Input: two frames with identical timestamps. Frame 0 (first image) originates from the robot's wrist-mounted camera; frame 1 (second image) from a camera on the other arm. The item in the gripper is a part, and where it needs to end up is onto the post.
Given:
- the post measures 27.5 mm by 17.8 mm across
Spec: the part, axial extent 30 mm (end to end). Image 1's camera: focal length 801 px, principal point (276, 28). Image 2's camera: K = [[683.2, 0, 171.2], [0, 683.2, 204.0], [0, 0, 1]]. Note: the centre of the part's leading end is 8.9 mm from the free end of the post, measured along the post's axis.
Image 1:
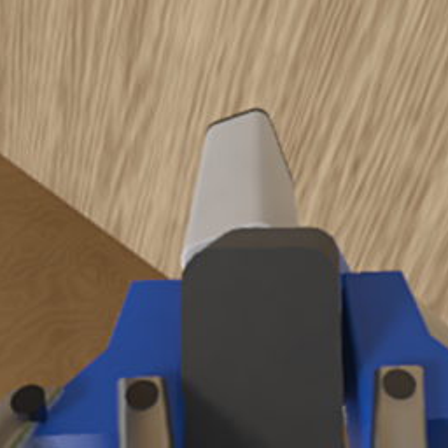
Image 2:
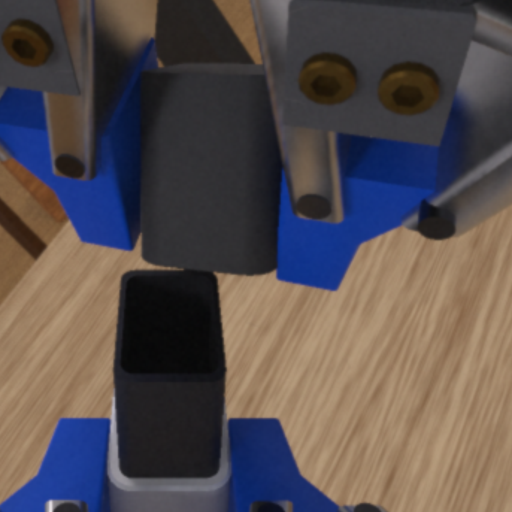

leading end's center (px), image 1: (277, 321)
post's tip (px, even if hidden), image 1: (246, 361)
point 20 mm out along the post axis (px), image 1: (244, 431)
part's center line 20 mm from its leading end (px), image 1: (266, 349)
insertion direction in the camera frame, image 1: [-0.03, -0.16, 0.99]
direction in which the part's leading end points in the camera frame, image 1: [0.08, 0.15, 0.99]
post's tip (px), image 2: (169, 320)
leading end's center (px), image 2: (223, 242)
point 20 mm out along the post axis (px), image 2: (169, 223)
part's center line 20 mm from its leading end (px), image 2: (226, 128)
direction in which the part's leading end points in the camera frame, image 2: [-0.01, 0.97, 0.25]
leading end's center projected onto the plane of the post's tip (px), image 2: (221, 281)
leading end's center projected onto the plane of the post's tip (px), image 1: (275, 296)
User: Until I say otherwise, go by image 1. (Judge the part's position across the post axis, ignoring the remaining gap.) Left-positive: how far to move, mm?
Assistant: 5.7 mm
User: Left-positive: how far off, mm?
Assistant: -5.7 mm
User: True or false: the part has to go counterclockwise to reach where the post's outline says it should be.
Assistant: True.
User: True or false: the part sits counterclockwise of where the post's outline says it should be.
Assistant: False.
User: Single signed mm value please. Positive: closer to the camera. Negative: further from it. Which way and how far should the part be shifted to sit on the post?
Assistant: -12.9
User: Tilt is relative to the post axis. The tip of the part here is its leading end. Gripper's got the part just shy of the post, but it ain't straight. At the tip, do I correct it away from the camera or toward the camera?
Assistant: Toward
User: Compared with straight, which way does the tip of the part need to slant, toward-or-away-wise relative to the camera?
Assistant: Toward the camera
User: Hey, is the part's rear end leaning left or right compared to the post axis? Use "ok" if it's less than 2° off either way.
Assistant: left
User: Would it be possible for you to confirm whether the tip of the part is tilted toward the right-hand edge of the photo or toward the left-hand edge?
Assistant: It is tilted toward the right-hand edge.
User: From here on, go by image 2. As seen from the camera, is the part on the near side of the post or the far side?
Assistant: far
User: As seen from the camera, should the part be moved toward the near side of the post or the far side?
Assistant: near
